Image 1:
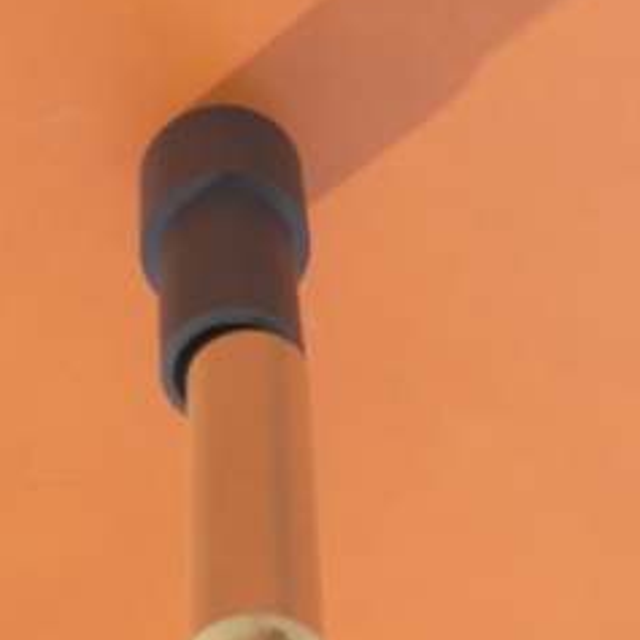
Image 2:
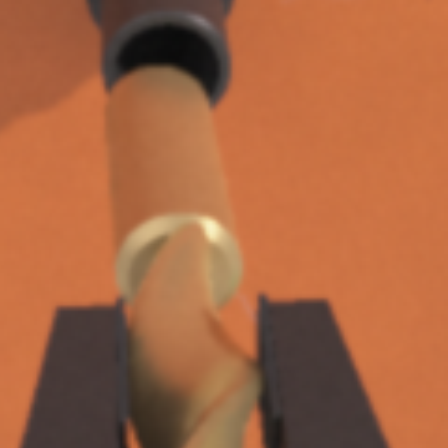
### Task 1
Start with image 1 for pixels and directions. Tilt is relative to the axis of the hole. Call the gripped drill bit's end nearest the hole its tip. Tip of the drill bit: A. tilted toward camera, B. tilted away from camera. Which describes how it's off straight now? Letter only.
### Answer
A
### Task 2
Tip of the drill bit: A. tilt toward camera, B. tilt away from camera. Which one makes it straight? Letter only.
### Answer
B
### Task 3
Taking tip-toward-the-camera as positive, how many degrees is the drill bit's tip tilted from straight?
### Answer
5 degrees
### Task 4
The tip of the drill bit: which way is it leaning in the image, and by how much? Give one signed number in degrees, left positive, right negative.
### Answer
-2°
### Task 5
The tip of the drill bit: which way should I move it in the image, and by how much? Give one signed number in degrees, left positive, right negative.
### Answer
2°
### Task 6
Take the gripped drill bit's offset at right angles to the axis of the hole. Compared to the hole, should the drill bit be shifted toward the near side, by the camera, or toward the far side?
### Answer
Toward the far side, 3.0 mm.
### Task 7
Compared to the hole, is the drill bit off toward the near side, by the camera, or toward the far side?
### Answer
Toward the near side, 3.0 mm.
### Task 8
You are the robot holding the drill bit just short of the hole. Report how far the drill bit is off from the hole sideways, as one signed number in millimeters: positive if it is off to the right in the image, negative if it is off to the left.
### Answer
+1.6 mm
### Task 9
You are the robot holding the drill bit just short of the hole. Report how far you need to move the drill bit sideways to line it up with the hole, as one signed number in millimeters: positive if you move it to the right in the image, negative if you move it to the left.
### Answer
-1.6 mm
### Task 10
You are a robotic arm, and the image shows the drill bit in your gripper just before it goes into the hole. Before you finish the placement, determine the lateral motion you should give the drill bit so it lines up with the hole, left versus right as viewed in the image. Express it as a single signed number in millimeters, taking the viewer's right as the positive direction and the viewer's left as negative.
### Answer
-1.6 mm
